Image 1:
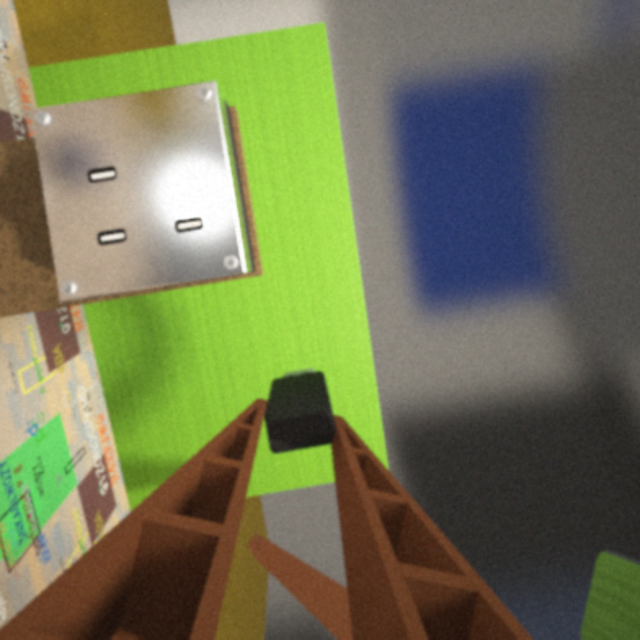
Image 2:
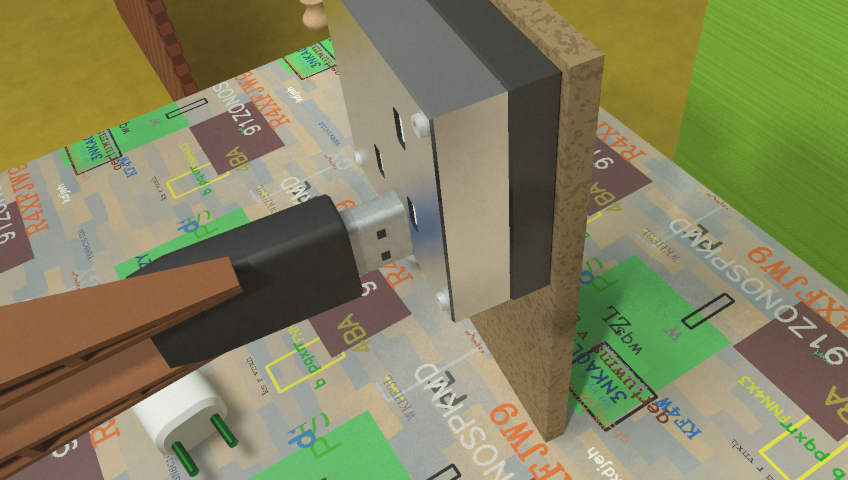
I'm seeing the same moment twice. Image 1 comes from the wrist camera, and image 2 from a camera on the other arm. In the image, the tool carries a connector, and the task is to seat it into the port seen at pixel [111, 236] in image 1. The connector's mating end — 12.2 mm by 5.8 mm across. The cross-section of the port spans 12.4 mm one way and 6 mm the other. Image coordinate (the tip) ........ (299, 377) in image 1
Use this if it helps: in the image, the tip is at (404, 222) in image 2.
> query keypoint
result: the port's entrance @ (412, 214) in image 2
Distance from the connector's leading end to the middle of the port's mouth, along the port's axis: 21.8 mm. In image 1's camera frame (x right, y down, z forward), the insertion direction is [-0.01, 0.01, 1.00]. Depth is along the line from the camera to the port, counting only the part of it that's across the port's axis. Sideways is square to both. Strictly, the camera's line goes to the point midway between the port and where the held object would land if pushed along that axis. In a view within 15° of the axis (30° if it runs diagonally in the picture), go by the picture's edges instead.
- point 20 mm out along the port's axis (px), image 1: (84, 233)
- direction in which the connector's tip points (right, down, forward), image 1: [-0.01, 0.01, 1.00]
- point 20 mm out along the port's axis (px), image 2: (350, 238)
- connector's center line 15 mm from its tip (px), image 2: (320, 256)
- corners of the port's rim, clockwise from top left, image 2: (406, 193), (414, 206), (418, 234), (410, 221)
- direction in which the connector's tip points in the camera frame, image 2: [0.91, -0.37, 0.21]
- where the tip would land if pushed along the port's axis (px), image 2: (519, 177)
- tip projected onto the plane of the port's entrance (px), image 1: (299, 361)
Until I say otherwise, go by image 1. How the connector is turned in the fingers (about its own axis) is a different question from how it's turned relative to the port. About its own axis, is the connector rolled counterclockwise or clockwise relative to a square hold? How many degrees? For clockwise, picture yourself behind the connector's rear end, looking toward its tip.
counterclockwise, 22°
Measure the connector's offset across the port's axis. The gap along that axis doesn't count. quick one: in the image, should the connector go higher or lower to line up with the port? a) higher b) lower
a
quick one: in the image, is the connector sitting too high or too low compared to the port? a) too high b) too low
b
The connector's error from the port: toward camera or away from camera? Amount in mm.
Toward camera, 54.3 mm.
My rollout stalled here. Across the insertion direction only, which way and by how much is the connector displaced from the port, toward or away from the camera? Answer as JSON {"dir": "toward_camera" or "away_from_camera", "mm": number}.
{"dir": "toward_camera", "mm": 54.3}
